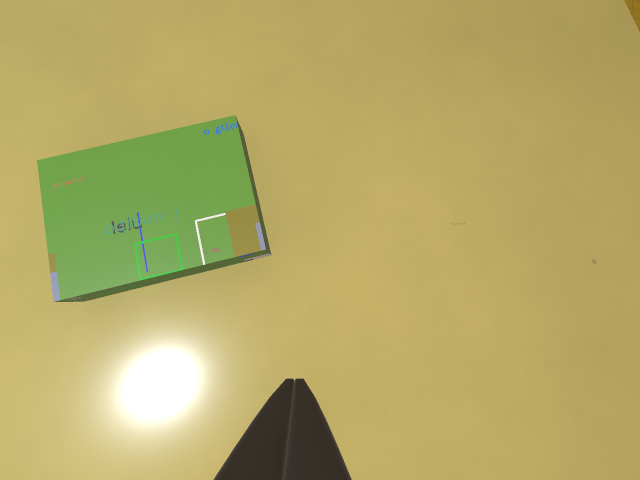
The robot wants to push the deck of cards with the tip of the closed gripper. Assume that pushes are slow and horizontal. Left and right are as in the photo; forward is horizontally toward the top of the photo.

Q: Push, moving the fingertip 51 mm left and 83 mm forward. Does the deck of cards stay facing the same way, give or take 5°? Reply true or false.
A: false
